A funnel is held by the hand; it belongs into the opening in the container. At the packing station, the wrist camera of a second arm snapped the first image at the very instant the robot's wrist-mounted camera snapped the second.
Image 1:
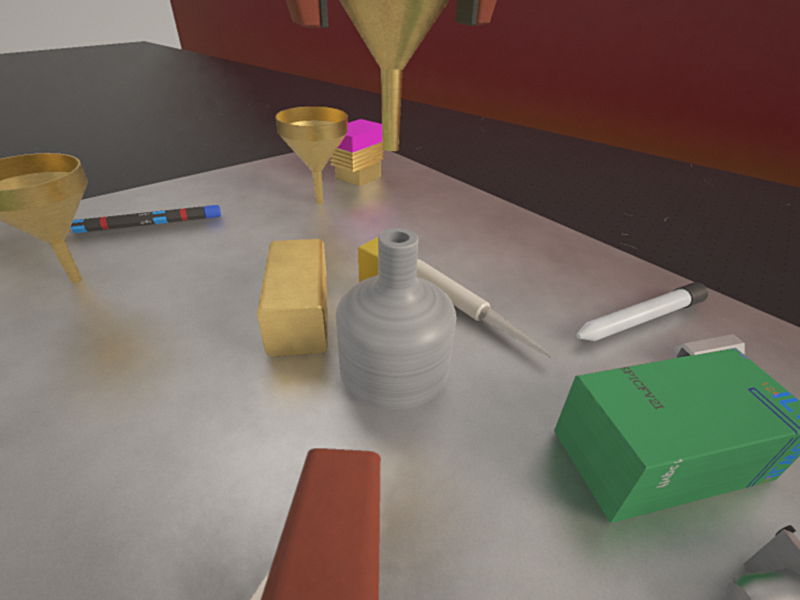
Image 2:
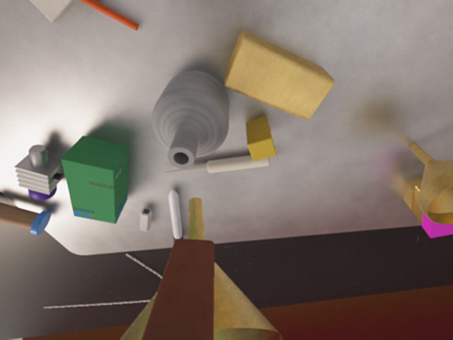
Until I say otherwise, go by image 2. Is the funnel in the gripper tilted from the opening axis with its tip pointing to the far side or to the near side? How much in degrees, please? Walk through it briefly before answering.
If it were straight, the funnel would be seen about 49° from end-on
It's seen about 52° from end-on
Its back end leans 52 - 49 = 3° to the far side, so its tip points to the near side
=> 3 deg to the near side
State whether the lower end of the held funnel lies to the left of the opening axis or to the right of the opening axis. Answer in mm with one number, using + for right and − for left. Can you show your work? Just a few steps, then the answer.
Tip at x=195, y=201, opening at x=181, y=158
Gap along the axis ≈ 29.7 mm
Pushed straight in, it lands at x=202, y=162
Its miss has a component of 21.3 px right
Scale that way ≈ 1.79 px/mm
Offset = 21.3 / 1.79 = 11.9 mm
=> 11.9
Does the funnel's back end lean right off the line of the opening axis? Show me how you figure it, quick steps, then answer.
Tip at x=195, y=201
10 mm back along its center line: x=195, y=219
If it were straight, that would be at x=192, y=218
The difference has a component of 3.5 px right
At about 2.29 px/mm, that's 3.5 / 2.29 = 1.5 mm
Its back end leans asin(1.5 / 10) = 9° that way, so its tip points left
=> yes
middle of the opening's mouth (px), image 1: x=398, y=237
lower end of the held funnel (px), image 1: x=390, y=149
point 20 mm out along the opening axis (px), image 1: x=399, y=187
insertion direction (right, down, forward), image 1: [-0.03, 0.79, 0.61]
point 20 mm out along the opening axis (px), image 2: x=174, y=182
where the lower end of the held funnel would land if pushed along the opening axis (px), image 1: x=389, y=223
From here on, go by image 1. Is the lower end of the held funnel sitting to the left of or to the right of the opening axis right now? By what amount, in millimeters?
3.7 mm left
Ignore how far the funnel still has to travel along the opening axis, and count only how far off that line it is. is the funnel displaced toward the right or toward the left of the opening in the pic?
toward the left
